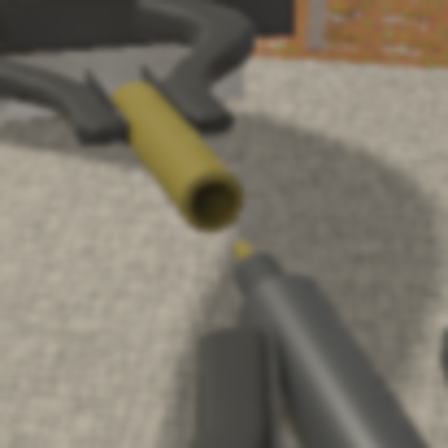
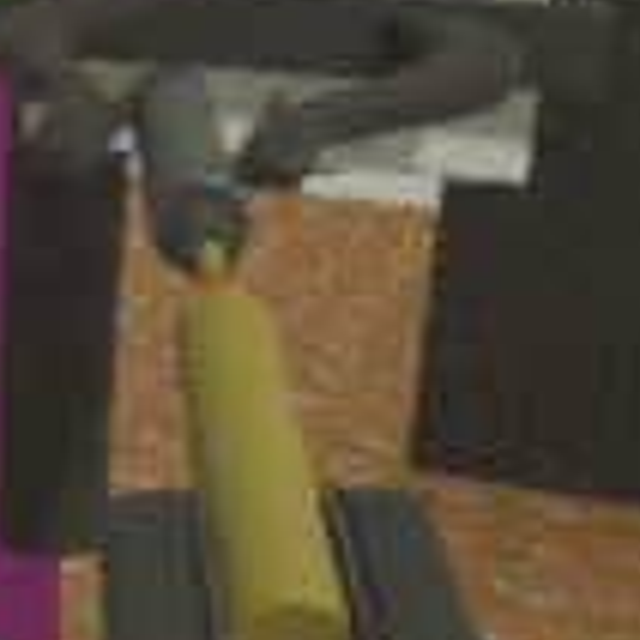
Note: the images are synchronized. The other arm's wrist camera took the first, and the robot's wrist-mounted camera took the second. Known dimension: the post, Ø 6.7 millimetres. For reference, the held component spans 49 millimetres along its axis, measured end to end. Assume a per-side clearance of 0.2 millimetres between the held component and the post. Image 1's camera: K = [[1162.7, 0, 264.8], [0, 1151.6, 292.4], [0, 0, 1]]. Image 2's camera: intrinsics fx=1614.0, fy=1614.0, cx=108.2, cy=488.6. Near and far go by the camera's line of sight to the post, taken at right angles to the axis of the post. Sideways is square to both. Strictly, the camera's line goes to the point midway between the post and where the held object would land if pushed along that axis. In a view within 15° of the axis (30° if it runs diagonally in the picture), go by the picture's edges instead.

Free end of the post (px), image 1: [240, 247]
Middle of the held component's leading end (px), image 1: [213, 203]
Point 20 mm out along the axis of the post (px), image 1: [200, 180]
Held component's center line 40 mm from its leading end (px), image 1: [147, 122]
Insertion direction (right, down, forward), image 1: [0.31, 0.52, -0.79]
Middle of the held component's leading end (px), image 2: [222, 334]
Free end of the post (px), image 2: [213, 276]
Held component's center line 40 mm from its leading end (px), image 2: [273, 583]
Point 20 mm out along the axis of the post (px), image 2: [232, 348]
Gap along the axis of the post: 14.3 mm
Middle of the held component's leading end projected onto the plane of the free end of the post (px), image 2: [209, 283]
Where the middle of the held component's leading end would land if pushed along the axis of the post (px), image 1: [242, 251]
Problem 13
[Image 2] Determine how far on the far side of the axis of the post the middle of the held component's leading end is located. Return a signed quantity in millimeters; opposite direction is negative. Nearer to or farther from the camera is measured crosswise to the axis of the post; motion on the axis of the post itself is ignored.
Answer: +0.7
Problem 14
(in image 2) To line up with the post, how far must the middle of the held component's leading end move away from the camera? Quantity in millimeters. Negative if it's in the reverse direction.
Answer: -0.7
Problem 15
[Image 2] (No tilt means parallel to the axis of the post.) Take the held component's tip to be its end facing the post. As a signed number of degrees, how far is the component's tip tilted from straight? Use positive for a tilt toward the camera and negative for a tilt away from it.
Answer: +7°
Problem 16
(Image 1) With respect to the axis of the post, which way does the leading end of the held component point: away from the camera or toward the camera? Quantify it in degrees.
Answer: Toward, 6°
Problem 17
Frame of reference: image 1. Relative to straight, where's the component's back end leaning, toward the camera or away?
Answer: It's leaning away from the camera.
